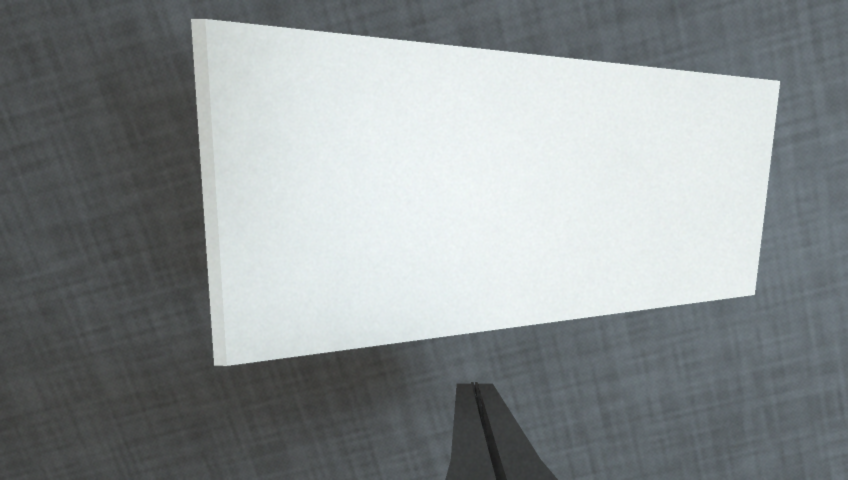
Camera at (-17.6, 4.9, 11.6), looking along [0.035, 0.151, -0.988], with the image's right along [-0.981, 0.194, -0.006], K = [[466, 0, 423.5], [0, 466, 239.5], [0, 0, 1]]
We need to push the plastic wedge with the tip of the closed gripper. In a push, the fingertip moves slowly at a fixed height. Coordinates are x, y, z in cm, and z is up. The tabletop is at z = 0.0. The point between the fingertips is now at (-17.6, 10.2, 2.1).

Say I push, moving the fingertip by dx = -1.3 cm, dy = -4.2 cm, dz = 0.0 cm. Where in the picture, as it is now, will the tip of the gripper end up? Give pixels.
(497, 208)

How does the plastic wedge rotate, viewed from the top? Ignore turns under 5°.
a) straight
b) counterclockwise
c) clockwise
b

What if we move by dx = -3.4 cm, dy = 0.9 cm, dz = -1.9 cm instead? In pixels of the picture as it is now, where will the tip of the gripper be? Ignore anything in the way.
(600, 380)
